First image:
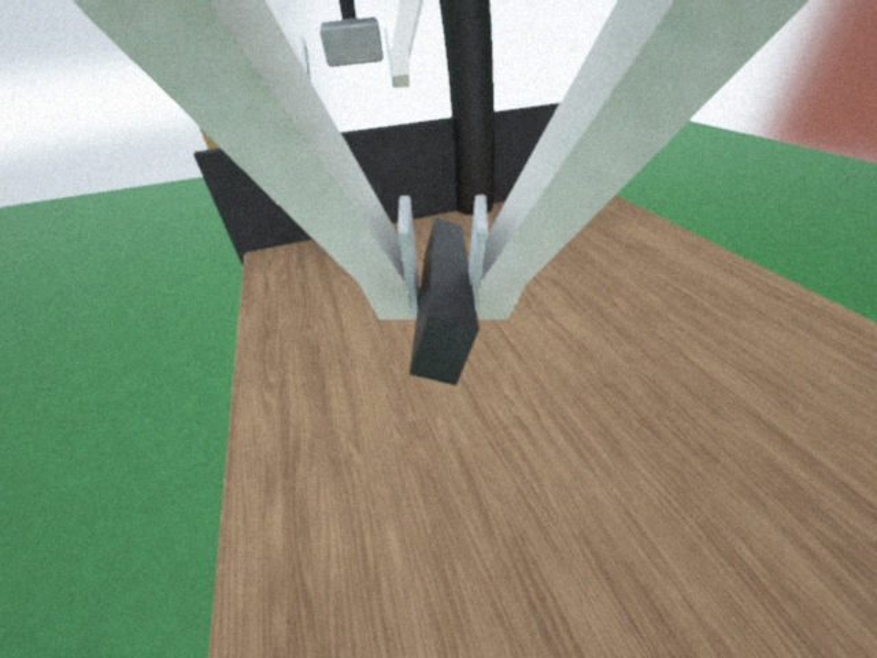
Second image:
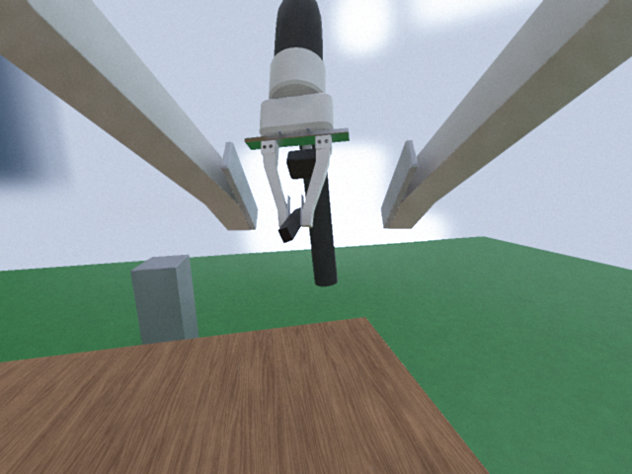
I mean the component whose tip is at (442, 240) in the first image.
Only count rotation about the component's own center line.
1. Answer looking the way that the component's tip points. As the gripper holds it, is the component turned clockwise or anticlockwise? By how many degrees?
clockwise, 17°
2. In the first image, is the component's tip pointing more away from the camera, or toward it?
away
